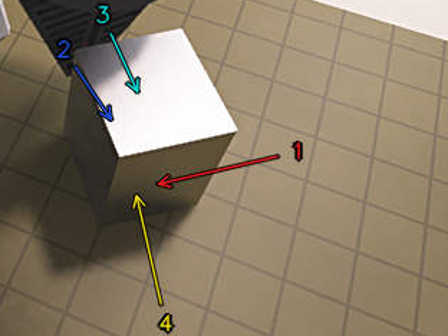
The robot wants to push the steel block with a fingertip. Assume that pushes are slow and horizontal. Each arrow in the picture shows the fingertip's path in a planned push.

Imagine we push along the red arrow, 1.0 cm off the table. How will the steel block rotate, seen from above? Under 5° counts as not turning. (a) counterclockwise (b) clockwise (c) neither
b
